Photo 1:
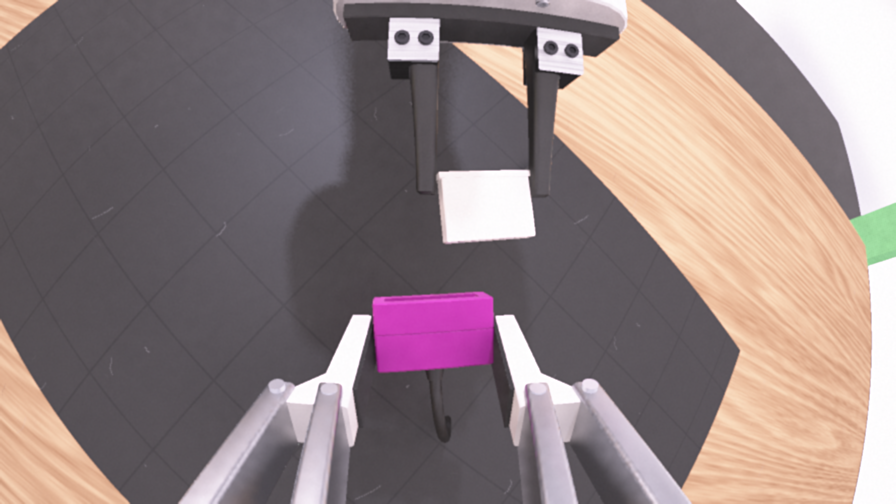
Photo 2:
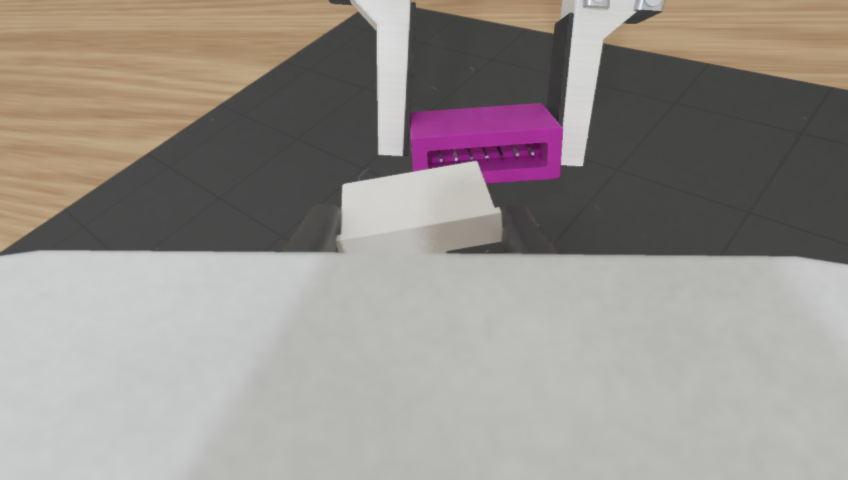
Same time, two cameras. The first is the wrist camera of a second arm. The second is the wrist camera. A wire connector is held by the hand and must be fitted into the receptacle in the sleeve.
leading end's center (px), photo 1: (490, 239)
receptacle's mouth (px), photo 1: (431, 297)
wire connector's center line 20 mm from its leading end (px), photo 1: (484, 183)
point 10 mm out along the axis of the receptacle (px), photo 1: (430, 269)
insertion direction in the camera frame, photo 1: [0.04, 1.00, 0.03]
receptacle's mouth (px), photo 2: (487, 158)
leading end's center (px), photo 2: (411, 184)
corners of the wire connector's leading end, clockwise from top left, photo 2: (341, 183), (477, 160), (479, 184), (348, 207)
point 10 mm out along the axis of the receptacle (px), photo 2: (493, 172)
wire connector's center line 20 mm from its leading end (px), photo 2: (419, 230)
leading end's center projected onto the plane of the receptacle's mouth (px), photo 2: (409, 155)
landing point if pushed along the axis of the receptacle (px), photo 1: (491, 295)
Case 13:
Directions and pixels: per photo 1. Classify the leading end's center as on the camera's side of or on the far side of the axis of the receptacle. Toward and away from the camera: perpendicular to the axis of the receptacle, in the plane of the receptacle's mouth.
far side
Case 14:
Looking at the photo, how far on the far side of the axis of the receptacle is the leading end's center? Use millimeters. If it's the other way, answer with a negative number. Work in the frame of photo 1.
1
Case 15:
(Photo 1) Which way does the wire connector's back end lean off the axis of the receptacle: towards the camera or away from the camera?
away
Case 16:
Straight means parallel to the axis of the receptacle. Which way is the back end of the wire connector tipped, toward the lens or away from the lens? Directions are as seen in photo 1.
Away from the lens
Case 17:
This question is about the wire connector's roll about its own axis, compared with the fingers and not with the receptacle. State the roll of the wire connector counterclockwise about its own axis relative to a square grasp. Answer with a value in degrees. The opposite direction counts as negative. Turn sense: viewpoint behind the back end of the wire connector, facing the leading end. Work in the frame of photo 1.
9
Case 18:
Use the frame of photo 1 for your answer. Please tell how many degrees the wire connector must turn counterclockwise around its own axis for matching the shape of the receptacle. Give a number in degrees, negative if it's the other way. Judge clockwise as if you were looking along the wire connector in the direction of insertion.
-5
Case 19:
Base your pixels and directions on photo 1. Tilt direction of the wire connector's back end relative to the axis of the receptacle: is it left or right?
left
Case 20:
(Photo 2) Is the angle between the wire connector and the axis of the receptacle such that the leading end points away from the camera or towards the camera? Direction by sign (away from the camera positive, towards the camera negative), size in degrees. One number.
-7
